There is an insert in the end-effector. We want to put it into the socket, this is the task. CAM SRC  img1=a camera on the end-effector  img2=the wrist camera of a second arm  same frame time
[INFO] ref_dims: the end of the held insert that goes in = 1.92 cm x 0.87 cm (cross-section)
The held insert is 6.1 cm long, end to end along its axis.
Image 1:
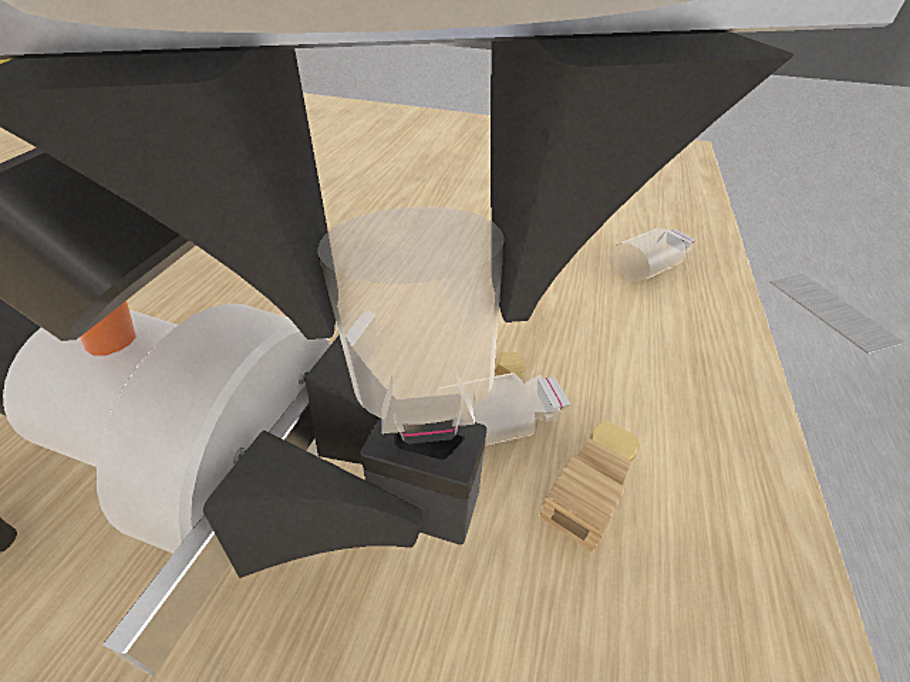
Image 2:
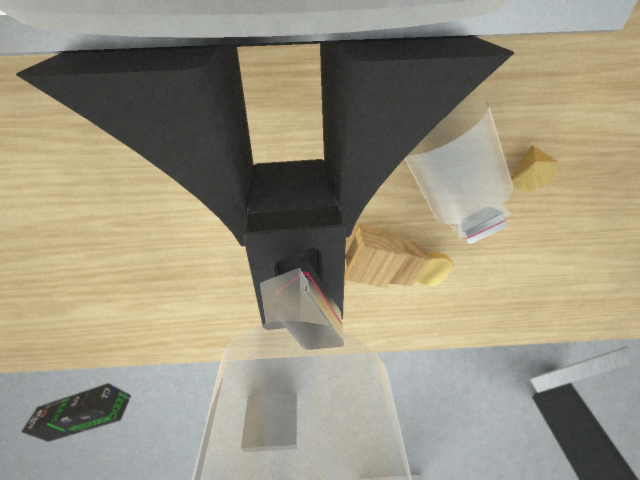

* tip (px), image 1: (428, 429)
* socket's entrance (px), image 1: (425, 438)
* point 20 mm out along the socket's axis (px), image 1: (424, 390)
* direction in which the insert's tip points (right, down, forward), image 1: [0.01, 0.72, 0.70]
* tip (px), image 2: (308, 292)
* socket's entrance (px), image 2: (299, 284)
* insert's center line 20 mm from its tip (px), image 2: (309, 375)
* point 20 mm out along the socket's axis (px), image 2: (306, 363)
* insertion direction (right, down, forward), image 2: [-0.11, -0.60, 0.79]
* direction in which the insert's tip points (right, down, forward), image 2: [-0.04, -0.59, 0.81]
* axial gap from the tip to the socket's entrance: 2.3 mm
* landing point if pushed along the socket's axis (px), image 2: (307, 285)
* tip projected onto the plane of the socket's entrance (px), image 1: (428, 434)
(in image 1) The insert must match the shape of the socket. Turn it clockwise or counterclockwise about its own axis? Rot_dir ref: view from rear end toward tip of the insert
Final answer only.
clockwise
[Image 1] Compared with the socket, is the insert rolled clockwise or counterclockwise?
counterclockwise
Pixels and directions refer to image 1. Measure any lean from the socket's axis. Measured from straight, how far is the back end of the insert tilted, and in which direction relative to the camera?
3.7°, toward the camera
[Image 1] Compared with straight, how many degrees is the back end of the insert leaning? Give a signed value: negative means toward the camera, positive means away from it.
-3.7°
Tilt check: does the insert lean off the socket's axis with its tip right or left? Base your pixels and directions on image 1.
right
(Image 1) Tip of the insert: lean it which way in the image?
Left
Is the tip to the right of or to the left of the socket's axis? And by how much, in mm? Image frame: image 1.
right, 1.0 mm
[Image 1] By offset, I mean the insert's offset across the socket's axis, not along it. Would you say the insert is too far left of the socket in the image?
No
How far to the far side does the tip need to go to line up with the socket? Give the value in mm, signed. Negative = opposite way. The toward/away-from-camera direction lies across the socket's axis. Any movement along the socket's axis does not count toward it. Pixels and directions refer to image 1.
-1.5
